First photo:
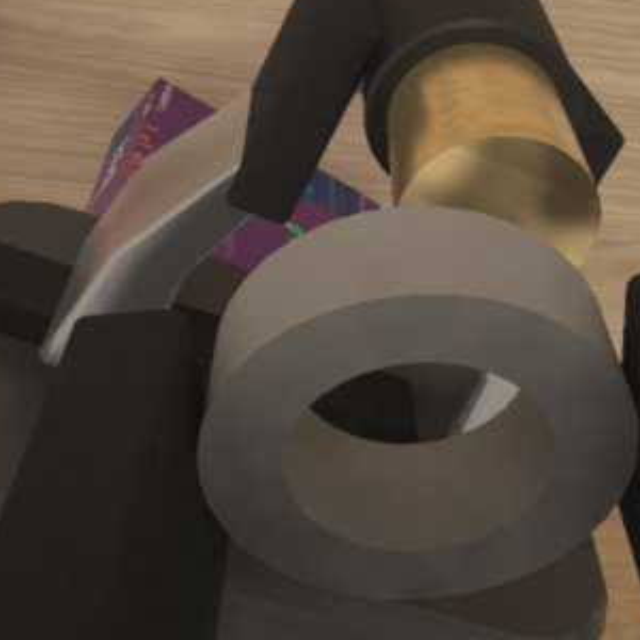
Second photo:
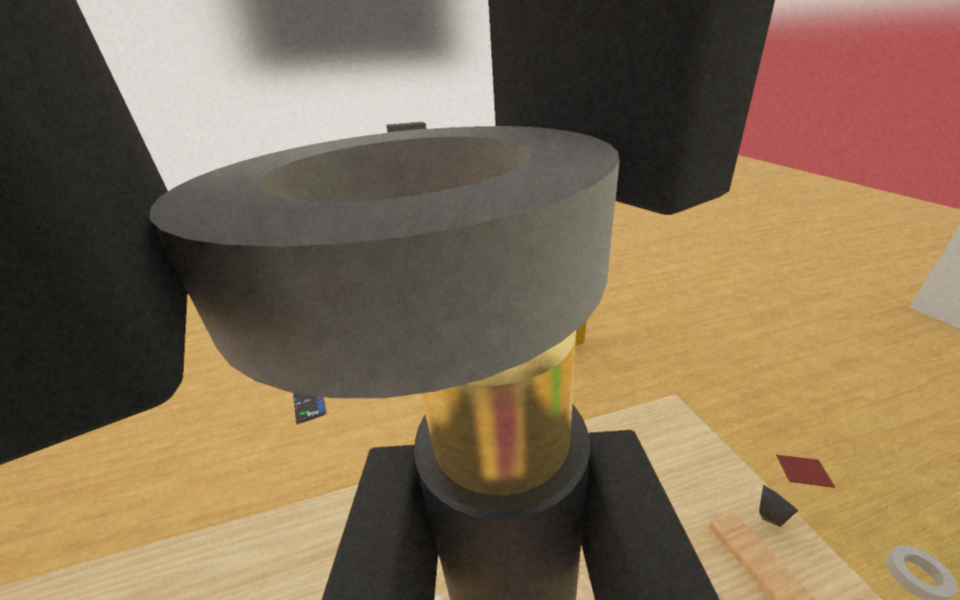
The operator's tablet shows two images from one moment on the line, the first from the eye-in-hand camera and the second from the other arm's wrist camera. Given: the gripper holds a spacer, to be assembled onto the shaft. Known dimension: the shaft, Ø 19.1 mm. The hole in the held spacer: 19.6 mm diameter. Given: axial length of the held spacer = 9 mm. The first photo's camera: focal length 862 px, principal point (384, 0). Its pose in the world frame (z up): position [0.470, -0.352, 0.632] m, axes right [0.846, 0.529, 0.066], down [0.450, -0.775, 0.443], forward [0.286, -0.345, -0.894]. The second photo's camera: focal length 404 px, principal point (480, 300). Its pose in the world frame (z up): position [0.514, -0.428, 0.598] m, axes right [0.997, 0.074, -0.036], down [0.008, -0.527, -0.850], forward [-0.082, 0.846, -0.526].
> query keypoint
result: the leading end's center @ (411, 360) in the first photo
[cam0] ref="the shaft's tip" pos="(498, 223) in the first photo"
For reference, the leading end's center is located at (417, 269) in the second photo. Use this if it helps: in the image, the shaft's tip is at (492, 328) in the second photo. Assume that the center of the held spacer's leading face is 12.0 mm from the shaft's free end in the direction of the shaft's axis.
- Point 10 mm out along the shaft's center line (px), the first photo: (516, 303)
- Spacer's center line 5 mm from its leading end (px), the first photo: (415, 413)
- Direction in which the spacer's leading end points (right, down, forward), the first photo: [-0.04, -0.42, 0.91]
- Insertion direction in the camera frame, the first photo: [-0.03, -0.42, 0.91]
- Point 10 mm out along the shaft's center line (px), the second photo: (486, 250)
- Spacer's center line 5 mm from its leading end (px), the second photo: (408, 213)
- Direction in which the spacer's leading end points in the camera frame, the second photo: [0.07, 0.85, 0.51]
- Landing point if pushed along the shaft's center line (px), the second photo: (436, 374)
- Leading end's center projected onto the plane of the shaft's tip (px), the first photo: (403, 258)
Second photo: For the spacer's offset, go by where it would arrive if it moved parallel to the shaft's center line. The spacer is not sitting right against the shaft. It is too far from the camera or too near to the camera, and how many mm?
Too near to the camera, by 7 mm.
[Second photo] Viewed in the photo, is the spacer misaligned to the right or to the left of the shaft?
Left
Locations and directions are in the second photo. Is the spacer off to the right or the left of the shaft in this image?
The left
